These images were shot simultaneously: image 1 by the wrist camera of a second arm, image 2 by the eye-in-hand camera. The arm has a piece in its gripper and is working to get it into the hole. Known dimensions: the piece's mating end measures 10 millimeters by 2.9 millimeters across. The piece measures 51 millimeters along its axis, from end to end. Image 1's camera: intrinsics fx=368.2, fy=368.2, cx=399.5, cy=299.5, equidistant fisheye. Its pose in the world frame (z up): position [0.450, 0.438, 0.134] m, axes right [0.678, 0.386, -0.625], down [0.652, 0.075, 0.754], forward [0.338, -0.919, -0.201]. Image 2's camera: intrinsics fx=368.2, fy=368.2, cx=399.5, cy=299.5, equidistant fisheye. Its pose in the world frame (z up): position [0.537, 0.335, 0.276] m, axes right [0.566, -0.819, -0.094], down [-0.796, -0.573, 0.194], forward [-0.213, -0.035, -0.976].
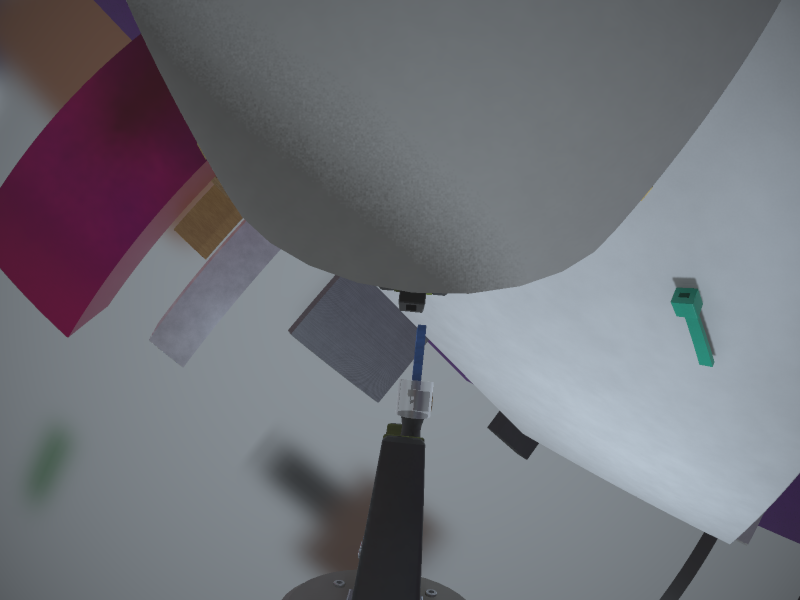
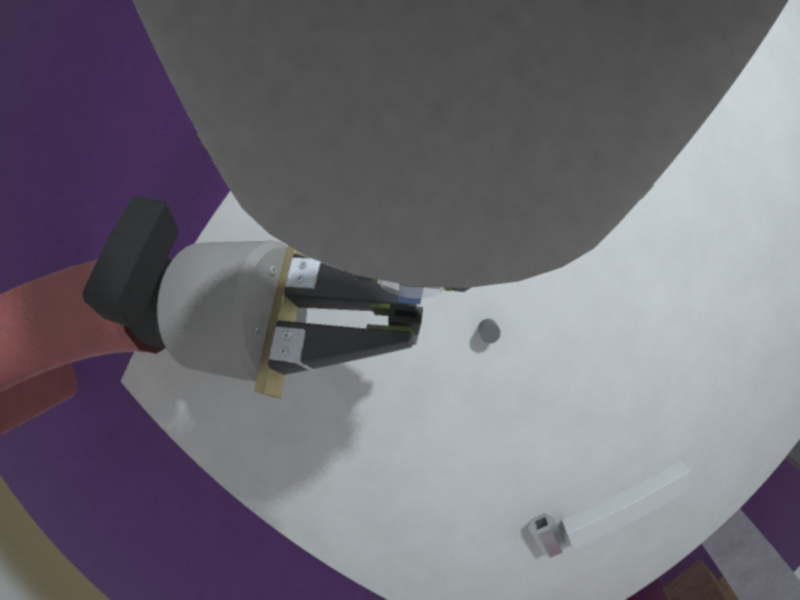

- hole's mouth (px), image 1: (411, 307)
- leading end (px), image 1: (421, 326)
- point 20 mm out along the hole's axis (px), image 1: (405, 365)
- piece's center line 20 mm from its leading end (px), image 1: (415, 384)
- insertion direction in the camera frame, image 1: [0.10, -0.97, 0.21]
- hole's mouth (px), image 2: (405, 313)
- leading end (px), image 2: (409, 300)
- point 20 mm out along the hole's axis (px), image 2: (407, 297)
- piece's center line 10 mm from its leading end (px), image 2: (410, 292)
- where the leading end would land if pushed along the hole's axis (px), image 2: (409, 305)
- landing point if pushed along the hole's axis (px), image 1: (423, 309)
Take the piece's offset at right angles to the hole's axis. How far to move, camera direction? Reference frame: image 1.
1.2 mm toward the camera.
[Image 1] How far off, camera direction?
1.2 mm too far from the camera.
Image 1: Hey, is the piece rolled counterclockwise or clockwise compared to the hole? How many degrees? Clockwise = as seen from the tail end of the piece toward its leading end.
0°
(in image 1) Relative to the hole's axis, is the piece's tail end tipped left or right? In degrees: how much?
0°
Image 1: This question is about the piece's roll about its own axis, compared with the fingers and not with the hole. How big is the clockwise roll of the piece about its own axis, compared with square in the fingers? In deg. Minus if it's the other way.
0
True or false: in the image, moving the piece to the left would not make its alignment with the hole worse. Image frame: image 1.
True
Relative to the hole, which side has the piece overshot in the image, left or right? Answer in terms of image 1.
Right
